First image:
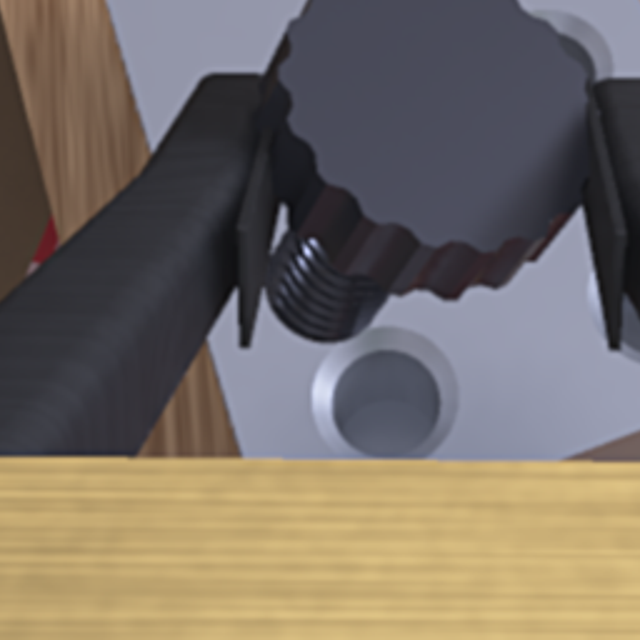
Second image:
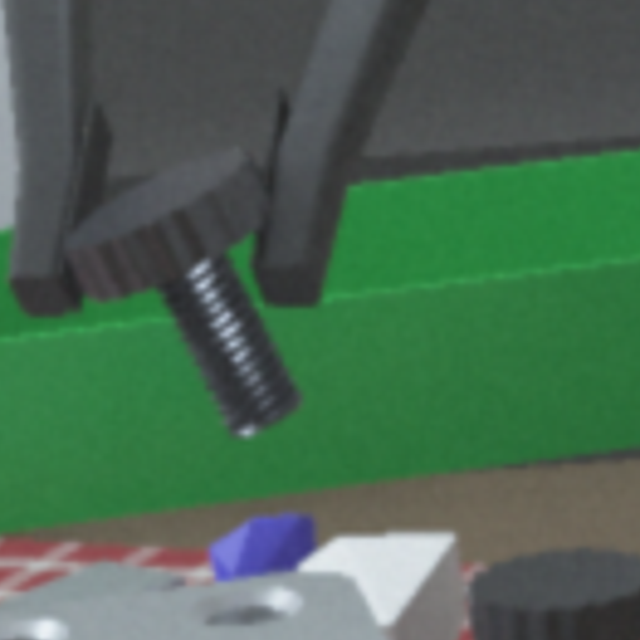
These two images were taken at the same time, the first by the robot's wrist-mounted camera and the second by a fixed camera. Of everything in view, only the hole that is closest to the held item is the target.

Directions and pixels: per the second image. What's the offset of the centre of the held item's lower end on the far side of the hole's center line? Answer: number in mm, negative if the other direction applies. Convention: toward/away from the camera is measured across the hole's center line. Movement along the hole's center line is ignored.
-2
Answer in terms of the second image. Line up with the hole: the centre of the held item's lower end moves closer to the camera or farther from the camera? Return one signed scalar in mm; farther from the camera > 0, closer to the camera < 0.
2
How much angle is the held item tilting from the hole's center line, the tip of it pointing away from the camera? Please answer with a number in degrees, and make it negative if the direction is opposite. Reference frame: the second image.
0
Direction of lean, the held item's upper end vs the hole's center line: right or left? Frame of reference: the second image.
left
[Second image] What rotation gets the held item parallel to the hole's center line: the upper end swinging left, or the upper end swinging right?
right
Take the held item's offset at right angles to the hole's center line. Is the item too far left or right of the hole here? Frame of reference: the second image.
right
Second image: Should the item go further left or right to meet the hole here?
left
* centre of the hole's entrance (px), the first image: [385, 396]
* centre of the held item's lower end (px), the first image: [320, 290]
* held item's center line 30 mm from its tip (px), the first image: [425, 127]
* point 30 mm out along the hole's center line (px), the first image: [380, 287]
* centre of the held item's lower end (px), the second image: [267, 417]
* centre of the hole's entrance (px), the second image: [245, 606]
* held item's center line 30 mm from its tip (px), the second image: [171, 228]
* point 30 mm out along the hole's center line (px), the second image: [225, 401]
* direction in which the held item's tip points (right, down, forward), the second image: [0.43, 0.88, 0.19]
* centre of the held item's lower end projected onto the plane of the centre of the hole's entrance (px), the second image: [285, 607]
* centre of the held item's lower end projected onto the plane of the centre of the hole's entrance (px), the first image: [331, 390]
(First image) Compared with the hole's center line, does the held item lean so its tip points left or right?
left
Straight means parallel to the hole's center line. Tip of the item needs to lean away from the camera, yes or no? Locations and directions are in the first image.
Yes
